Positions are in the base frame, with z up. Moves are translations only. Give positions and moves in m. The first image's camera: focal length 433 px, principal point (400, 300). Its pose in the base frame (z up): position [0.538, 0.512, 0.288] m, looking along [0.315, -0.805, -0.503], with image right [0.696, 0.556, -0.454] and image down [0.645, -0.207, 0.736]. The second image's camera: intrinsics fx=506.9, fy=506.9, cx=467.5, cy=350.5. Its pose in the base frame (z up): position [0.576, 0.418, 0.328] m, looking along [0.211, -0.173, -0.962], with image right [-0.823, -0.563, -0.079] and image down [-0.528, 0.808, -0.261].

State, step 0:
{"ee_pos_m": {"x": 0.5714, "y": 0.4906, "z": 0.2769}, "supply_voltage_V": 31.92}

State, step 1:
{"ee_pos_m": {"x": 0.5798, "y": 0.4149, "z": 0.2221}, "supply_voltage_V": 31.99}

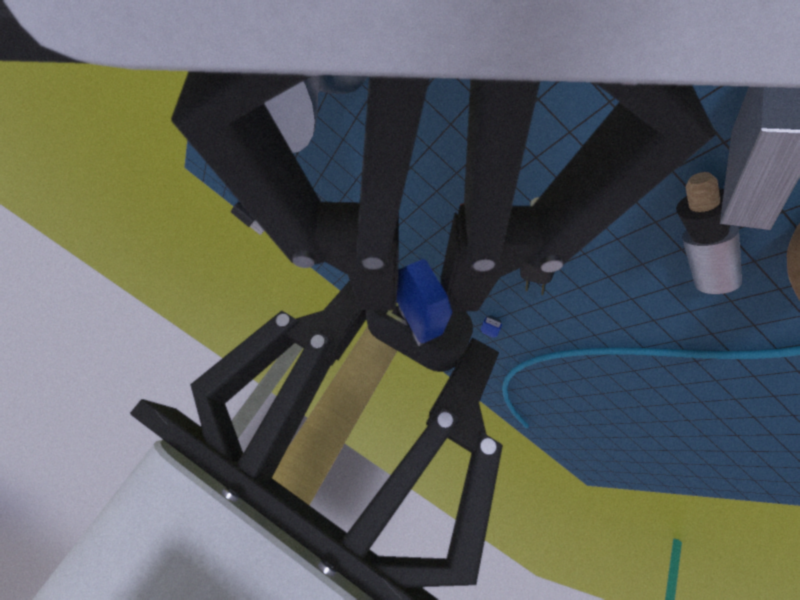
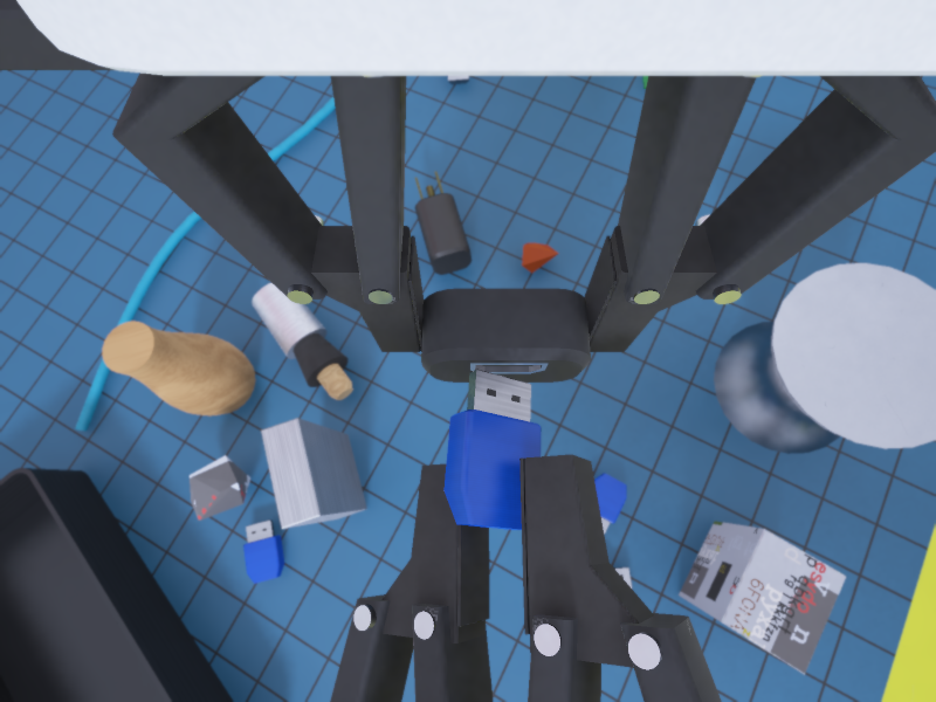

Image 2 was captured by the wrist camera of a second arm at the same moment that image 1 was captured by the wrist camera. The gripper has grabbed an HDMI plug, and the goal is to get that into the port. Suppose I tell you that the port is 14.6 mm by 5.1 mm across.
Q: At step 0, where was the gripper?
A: {"x": 0.5714, "y": 0.4906, "z": 0.2769}
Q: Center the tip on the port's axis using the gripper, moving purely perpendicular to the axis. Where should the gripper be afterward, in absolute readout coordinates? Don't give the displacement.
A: {"x": 0.5779, "y": 0.4140, "z": 0.2185}
